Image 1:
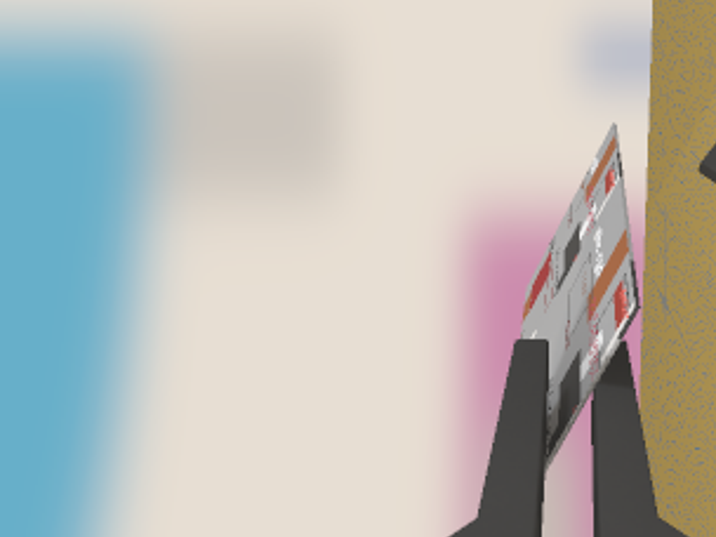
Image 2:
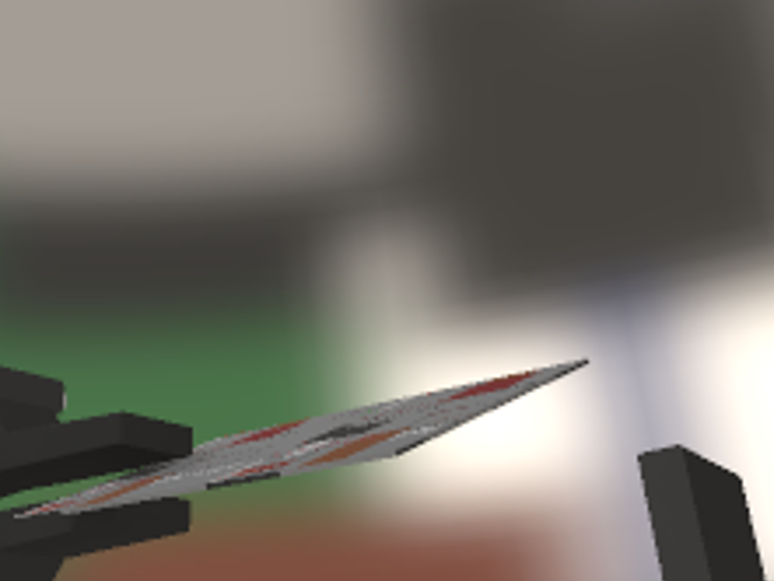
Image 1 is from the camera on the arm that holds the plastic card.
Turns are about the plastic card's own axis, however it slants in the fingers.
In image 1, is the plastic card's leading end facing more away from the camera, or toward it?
Away

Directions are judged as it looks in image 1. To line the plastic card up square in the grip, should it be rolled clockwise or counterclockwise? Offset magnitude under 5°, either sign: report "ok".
Counterclockwise
